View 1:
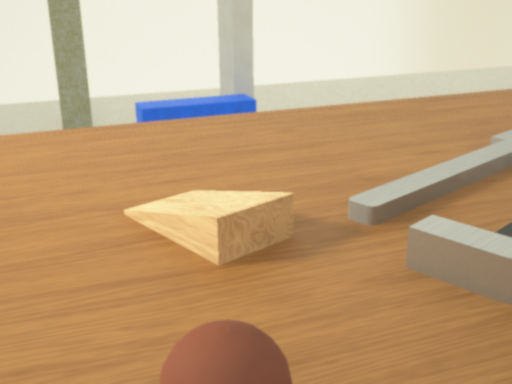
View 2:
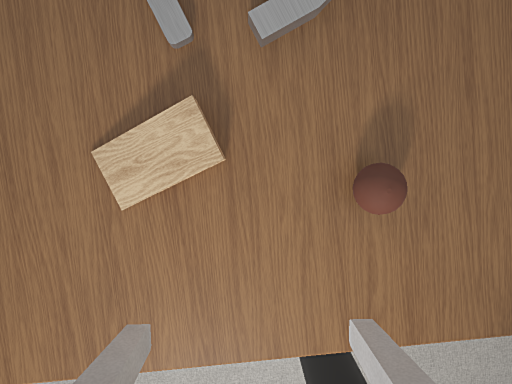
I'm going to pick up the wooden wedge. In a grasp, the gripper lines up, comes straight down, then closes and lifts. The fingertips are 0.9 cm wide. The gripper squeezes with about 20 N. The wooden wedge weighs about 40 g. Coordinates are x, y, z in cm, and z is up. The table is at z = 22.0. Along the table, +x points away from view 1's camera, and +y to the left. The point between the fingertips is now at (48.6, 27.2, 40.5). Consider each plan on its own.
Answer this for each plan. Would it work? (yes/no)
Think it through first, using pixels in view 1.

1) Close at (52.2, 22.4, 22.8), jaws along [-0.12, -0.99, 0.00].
Open fingertips: (154, 245) and (282, 251)
Their height above the table: 0.8 cm
Way in: clear.
The fingers overlap it by 1.8 cm from their tips.
They meet a corner or a slope.
That's too steep for friction to hold.
Answer: no

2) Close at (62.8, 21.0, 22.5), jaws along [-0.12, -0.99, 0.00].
Open fingertips: (200, 182) and (296, 184)
Their height above the table: 0.5 cm
Way in: clear.
Between the pads: nothing. They close 1.3 cm to the side of it.
Answer: no
